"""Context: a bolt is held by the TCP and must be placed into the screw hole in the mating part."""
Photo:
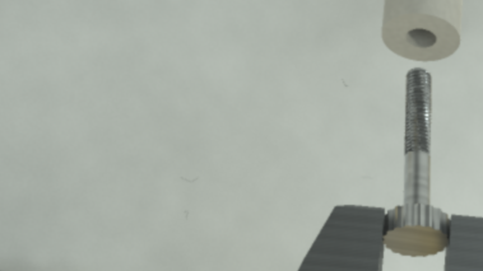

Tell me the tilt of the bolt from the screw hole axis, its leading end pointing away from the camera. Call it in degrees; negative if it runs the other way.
6
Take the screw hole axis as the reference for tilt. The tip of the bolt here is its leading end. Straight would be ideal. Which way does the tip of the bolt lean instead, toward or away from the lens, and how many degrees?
Away from the lens, 6°
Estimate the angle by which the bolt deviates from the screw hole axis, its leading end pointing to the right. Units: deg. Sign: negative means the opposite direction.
-2
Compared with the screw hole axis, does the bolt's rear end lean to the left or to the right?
Right
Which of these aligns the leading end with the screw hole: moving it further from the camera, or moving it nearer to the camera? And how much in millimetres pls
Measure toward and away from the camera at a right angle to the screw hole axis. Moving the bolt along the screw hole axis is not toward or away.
Further, 1.0 mm
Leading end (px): [418, 75]
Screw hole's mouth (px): [421, 38]
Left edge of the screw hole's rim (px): [405, 36]
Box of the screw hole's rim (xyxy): [405, 28, 436, 47]
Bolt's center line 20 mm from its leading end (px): [416, 223]
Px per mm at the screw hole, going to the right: 8.4
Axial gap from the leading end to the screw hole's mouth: 5.8 mm
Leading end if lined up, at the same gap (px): [418, 79]
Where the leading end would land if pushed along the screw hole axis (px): [421, 33]
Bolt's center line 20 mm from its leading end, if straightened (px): [407, 231]
